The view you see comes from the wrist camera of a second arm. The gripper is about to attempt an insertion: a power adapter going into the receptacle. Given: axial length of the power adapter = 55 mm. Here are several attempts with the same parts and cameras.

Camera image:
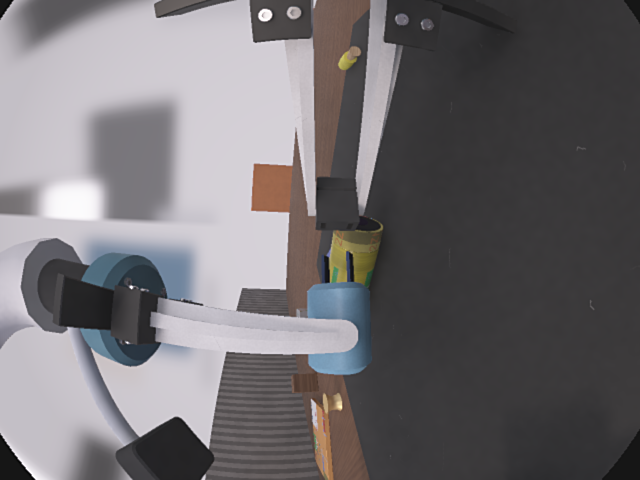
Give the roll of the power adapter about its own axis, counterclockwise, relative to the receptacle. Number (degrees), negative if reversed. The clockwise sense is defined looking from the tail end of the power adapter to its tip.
+29
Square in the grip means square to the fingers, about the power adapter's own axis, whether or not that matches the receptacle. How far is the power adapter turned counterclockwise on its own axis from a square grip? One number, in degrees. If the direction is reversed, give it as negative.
+30
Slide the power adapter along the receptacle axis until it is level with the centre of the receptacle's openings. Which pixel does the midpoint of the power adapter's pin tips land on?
(336, 231)

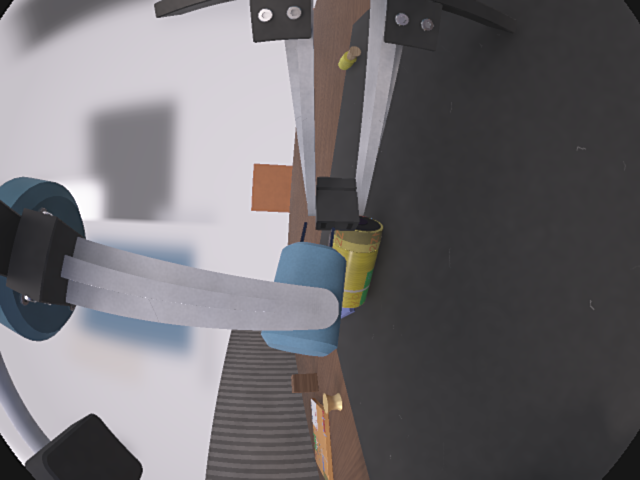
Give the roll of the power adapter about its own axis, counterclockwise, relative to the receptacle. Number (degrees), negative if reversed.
-4
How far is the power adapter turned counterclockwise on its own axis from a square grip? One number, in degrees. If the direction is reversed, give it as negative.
+18
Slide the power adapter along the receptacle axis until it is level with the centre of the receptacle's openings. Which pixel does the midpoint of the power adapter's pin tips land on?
(318, 224)

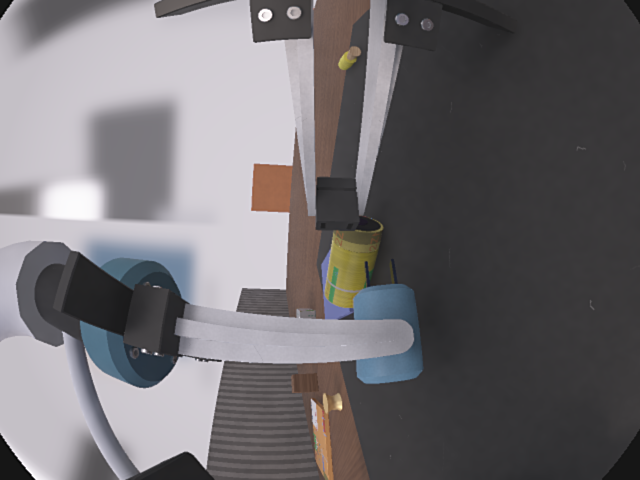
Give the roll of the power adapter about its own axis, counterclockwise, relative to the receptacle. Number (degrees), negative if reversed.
+11
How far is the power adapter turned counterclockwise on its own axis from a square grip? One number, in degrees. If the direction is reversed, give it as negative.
+11
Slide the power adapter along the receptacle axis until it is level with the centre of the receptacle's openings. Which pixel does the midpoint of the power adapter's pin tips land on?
(376, 230)
